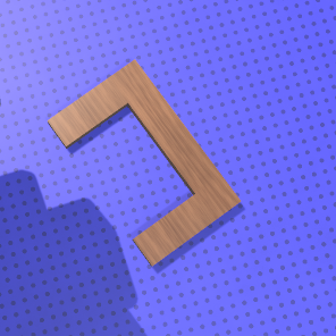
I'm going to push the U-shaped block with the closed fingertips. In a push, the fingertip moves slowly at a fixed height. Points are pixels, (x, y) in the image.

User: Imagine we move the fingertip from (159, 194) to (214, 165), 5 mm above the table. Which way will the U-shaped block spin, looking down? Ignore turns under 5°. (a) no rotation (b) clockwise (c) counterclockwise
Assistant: c
